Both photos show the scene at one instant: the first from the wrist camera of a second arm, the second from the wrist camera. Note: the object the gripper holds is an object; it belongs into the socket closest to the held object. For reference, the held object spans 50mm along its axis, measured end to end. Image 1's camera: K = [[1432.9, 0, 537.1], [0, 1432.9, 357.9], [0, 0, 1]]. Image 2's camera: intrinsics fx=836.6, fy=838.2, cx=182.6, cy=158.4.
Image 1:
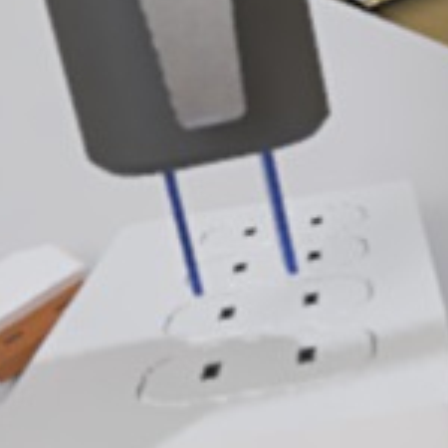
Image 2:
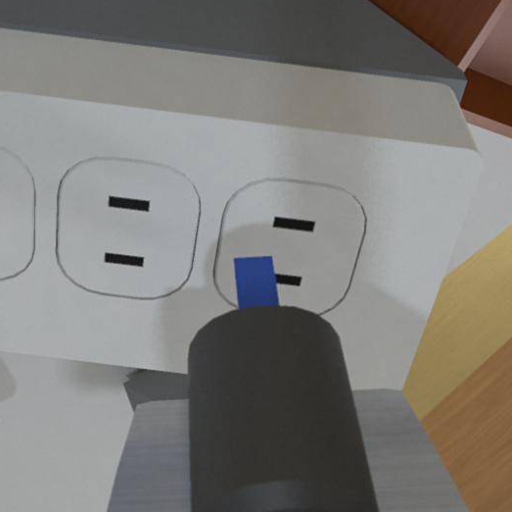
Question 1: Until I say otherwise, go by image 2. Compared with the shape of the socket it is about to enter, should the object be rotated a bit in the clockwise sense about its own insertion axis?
Yes
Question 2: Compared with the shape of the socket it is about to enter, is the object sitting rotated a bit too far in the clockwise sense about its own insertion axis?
No
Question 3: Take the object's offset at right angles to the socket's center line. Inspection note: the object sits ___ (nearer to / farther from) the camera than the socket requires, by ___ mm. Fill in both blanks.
Nearer to, 0.9 mm
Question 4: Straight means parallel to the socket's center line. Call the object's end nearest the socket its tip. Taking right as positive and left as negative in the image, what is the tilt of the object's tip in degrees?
-4.3°
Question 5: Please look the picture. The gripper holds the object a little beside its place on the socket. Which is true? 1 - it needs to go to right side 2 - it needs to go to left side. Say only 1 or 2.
1
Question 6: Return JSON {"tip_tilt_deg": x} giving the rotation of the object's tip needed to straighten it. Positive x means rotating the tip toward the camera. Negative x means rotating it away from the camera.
{"tip_tilt_deg": -1.6}
